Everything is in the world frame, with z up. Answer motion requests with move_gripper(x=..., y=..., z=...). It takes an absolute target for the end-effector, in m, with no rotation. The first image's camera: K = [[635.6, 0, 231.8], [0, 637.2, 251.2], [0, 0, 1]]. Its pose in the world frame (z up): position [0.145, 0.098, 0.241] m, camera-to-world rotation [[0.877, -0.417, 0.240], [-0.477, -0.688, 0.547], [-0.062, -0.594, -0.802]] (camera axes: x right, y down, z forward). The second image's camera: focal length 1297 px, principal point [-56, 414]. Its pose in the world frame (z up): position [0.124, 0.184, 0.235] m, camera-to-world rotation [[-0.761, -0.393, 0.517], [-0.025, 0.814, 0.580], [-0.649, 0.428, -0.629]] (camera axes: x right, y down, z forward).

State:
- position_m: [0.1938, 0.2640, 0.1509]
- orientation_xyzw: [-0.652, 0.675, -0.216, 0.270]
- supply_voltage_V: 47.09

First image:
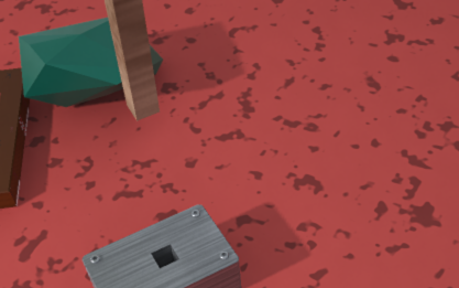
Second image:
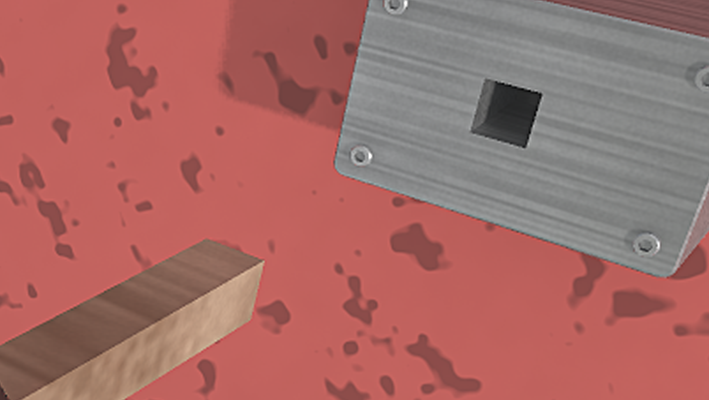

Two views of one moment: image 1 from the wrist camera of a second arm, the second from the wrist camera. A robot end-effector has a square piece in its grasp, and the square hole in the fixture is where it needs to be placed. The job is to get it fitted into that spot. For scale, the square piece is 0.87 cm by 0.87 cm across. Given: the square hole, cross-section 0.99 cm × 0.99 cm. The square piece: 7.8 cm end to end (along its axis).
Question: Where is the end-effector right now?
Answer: [0.1938, 0.2640, 0.1509]
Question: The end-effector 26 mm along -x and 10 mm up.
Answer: move_gripper(x=0.1678, y=0.2640, z=0.1609)
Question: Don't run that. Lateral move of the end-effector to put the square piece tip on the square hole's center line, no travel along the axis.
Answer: move_gripper(x=0.1886, y=0.2643, z=0.1509)
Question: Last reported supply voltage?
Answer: 47.09 V
